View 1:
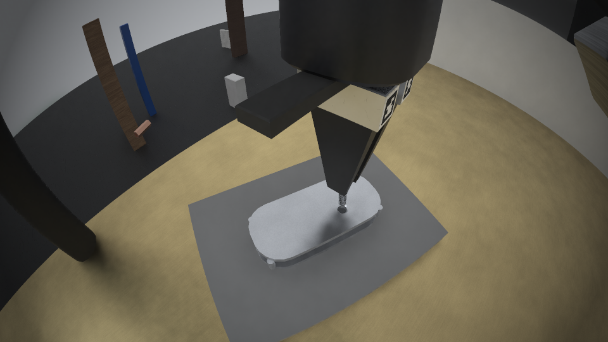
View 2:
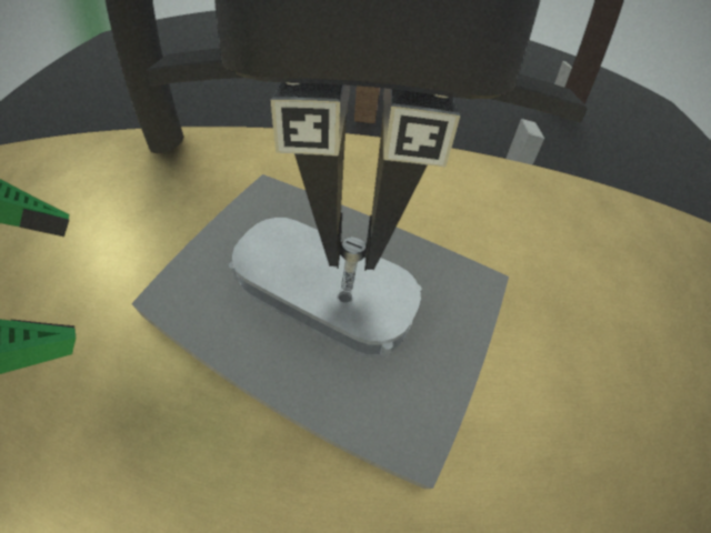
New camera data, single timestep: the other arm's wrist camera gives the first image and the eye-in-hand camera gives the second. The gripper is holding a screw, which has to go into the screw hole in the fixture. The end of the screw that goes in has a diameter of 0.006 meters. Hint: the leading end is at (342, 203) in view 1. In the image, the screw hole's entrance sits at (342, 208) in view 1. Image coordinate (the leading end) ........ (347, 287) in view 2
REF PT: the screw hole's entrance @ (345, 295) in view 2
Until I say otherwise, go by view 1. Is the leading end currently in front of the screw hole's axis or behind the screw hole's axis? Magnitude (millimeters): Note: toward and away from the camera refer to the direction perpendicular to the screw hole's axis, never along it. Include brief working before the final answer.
View 1: leading end at (342, 203), screw hole at (342, 208)
View 2: leading end at (347, 287), screw hole at (345, 295)
Let g be the gap along the axis, d the offset away from view 1's camera, and s the offset to the right in view 1
s ≈ -1.1 mm
In view 1 it looks 3.8 mm out along the axis: 0.57 g + 0.82 d = 3.8
In view 2 it looks 0.7 mm across the axis (right is positive): 0.94 d + 0.34 s = 0.7
Solving: g = 5.0 mm, d = 1.1 mm
Answer: Behind, 1.1 mm
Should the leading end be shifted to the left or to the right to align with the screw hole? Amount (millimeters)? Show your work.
Leading end at (342, 203), screw hole at (342, 208)
Gap along the axis ≈ 5.0 mm
Pushed straight in, it lands at (341, 207)
Its miss has a component of 1.5 px to the left
Scale that way ≈ 1.3 px/mm
Offset = 1.5 / 1.3 = 1.2 mm
Answer: Right, 1.2 mm
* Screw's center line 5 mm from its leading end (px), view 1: (342, 198)
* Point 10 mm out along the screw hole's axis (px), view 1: (344, 201)
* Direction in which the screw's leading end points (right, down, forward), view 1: [0.09, 0.79, 0.61]
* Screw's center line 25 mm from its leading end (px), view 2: (353, 249)
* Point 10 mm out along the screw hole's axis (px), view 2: (345, 284)
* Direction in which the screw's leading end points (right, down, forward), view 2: [-0.13, 0.72, 0.68]
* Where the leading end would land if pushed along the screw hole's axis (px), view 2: (346, 293)
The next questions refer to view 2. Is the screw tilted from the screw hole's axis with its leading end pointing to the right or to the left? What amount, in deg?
Left, 4°
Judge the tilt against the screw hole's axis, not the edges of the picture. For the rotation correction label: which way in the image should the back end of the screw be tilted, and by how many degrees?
Left, 4°
